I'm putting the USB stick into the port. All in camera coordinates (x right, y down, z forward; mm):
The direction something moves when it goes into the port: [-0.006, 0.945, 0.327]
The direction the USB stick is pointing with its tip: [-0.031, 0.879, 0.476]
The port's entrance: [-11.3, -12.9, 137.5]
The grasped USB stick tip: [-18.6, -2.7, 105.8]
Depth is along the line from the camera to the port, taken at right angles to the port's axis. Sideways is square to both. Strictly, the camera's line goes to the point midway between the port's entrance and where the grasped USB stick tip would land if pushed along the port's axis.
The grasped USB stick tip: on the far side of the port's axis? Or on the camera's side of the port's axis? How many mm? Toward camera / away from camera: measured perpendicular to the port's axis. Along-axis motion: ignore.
camera's side, 32.1 mm
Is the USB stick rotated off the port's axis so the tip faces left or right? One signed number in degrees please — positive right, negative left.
0
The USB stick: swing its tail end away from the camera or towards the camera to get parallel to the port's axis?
away
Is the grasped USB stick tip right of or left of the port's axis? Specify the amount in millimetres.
left, 11.4 mm
